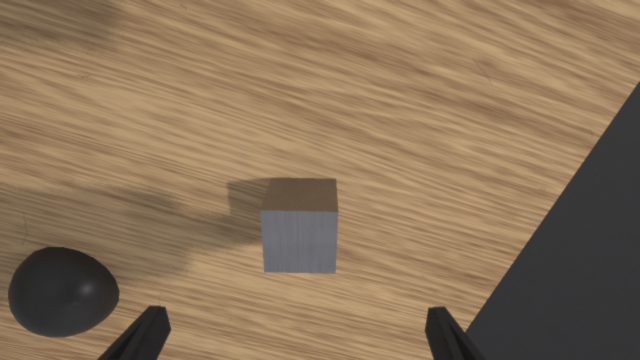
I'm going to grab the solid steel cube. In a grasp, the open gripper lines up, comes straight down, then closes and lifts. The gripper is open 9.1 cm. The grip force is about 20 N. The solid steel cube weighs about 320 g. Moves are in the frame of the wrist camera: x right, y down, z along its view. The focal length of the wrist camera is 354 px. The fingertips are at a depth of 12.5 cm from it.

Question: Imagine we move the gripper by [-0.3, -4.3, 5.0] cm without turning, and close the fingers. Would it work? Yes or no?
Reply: Yes
